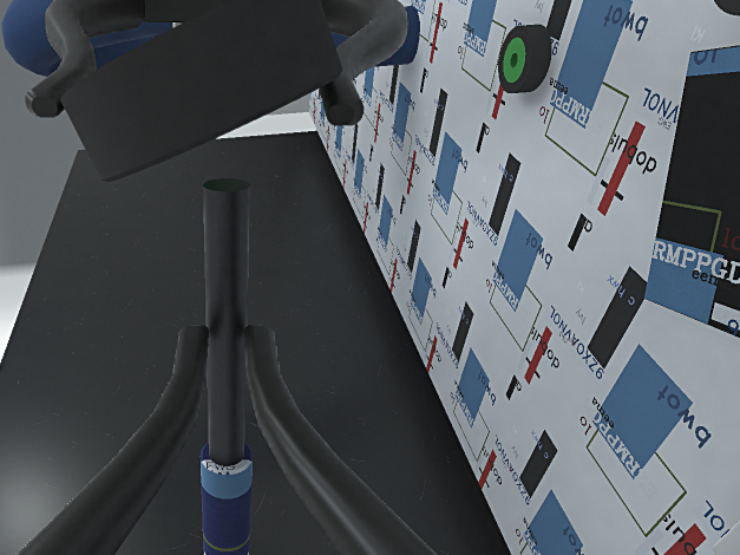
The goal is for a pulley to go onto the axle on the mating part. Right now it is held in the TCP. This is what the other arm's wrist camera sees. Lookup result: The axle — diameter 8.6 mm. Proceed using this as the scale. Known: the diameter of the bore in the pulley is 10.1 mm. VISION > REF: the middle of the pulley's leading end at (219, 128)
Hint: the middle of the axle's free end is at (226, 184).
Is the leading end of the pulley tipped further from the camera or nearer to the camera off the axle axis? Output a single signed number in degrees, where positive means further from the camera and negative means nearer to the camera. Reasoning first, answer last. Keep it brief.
If it were straight, the pulley would be seen about 79° from end-on
It's seen about 88° from end-on
Its tail end leans 88 - 79 = 9° further from the camera, so its leading end points nearer to the camera
=> -9
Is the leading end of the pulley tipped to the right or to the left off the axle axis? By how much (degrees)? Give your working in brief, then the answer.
Leading end at (219, 128)
10 mm back along its center line: (196, 72)
If it were straight, that would be at (219, 67)
The difference has a component of 23.4 px to the left
At about 5.9 px/mm, that's 23.4 / 5.9 = 4.0 mm
Its tail end leans asin(4.0 / 10) = 24° that way, so its leading end points to the right
=> 24 degrees right
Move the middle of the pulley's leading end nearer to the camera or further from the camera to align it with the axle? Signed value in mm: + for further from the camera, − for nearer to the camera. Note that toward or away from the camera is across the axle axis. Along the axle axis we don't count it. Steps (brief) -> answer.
Leading end at (219, 128), axle at (226, 184)
Gap along the axis ≈ 9.3 mm
Pushed straight on, it lands at (220, 180)
Its miss has a component of 4.0 px further from the camera
Scale that way ≈ 1.55 px/mm
Offset = 4.0 / 1.55 = 2.6 mm
=> -2.6
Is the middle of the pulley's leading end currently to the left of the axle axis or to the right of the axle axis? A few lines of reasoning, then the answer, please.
Leading end at (219, 128), axle at (226, 184)
Gap along the axis ≈ 9.3 mm
Pushed straight on, it lands at (220, 180)
Its miss has a component of 6.3 px to the left
Scale that way ≈ 5.45 px/mm
Offset = 6.3 / 5.45 = 1.2 mm
=> left
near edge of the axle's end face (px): (226, 191)
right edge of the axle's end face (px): (250, 184)
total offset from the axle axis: 2.8 mm
